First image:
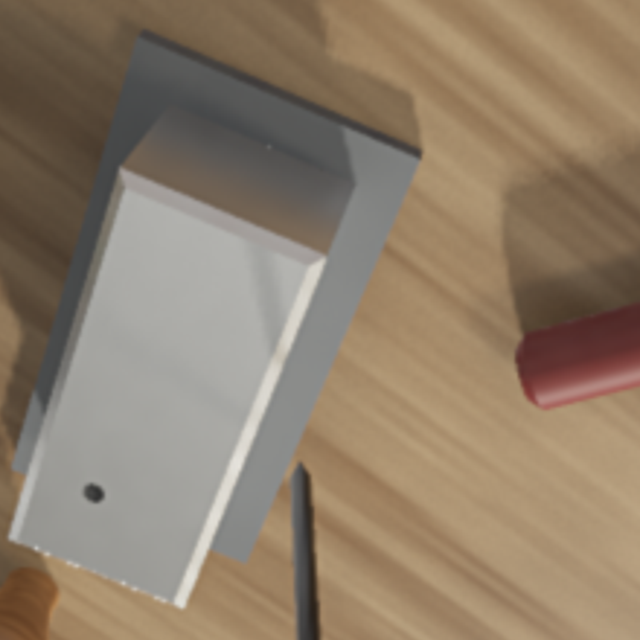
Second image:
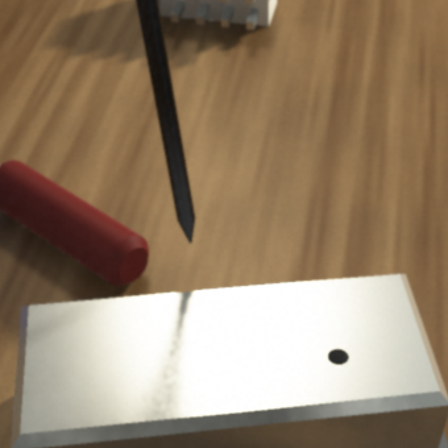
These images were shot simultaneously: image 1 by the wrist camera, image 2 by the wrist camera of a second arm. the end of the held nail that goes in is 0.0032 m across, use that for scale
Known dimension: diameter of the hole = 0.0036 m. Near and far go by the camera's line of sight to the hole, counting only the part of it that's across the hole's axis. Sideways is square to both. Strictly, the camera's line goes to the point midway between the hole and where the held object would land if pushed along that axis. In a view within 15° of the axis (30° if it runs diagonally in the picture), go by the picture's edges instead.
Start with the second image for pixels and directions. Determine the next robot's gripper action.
Swing the held nail's back end 5.9 degrees right and 10.1 degrees closer to the camera, pivoting on its tip. Shift the held nail 24.8 mm right and 24.1 mm closer to the camera. Then push it straight in.
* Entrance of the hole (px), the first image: (93, 493)
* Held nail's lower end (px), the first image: (299, 462)
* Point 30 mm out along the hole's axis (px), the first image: (30, 609)
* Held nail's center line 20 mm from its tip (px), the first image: (303, 538)
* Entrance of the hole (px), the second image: (338, 356)
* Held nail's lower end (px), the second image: (190, 242)
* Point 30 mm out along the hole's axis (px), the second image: (354, 207)
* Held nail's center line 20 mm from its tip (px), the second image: (170, 133)
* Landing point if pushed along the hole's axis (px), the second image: (191, 255)
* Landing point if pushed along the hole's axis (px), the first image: (303, 452)
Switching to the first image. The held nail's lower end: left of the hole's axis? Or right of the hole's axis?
Right
